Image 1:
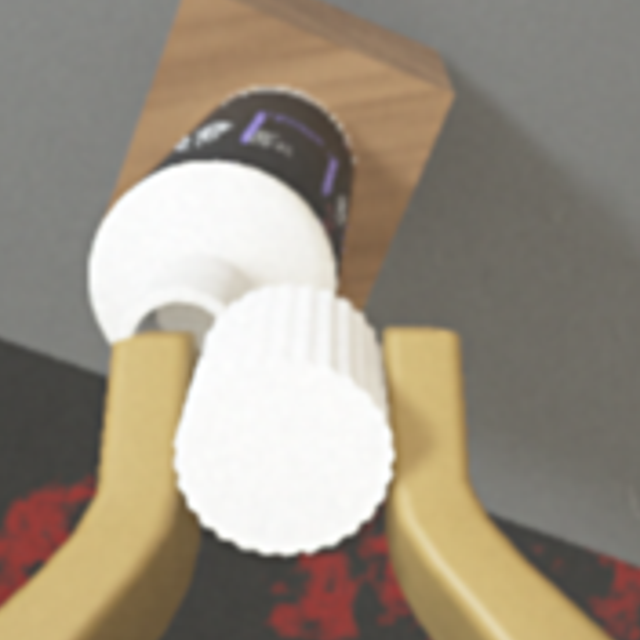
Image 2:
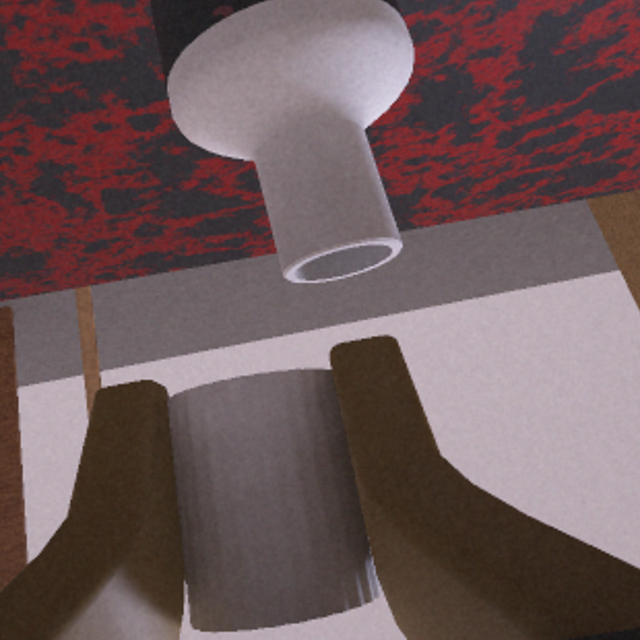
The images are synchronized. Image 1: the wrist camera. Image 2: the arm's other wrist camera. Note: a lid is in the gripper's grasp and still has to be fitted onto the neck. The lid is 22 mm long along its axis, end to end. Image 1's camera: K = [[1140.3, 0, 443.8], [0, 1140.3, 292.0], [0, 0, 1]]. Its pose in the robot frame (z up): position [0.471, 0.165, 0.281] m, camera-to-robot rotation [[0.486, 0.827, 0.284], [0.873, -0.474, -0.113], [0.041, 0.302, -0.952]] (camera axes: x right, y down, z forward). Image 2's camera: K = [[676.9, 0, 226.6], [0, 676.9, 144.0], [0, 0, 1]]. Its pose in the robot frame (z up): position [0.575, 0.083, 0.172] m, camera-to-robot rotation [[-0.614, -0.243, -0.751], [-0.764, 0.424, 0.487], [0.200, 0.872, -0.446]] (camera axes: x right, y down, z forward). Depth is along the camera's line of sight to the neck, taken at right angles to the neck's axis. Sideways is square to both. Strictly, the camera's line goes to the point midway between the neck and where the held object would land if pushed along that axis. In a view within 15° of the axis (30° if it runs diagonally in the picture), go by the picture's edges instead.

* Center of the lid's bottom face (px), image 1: (293, 369)
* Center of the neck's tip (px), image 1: (181, 348)
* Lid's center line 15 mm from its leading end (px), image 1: (287, 427)
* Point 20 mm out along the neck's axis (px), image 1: (146, 416)
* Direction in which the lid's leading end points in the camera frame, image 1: [-0.09, -0.32, 0.94]
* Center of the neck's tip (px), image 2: (343, 263)
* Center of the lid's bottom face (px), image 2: (250, 387)
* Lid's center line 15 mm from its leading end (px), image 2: (274, 532)
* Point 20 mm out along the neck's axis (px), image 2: (393, 437)
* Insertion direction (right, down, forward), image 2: [-0.20, -0.87, 0.45]
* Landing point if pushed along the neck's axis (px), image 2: (231, 294)
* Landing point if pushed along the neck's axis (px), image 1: (301, 335)
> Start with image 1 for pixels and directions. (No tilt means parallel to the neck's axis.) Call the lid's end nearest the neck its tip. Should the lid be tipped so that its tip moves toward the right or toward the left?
Its tip should move toward the right.
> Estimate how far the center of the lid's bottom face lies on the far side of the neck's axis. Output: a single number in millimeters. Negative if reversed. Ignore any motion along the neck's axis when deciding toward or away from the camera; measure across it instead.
-7
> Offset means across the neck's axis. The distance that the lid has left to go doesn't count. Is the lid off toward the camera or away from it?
toward
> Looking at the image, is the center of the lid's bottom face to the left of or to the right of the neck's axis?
Right
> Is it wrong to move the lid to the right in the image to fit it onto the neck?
Yes
